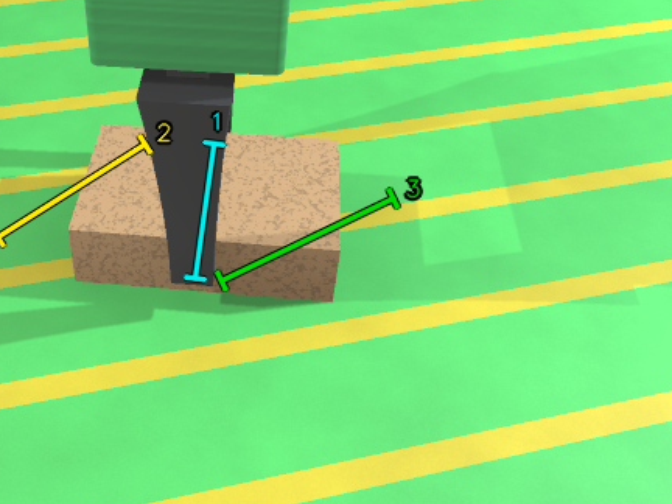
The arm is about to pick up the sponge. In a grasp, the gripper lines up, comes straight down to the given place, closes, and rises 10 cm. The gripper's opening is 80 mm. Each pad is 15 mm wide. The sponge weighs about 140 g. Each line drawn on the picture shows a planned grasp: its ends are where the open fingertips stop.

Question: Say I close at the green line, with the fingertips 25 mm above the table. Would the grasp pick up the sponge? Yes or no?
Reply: No
